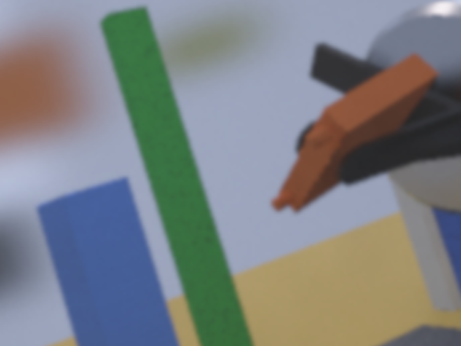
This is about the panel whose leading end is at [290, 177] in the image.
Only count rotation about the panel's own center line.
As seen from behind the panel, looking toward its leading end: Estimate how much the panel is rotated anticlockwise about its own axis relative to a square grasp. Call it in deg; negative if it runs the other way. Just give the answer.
24

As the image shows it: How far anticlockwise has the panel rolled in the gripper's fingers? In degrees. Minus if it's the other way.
-24
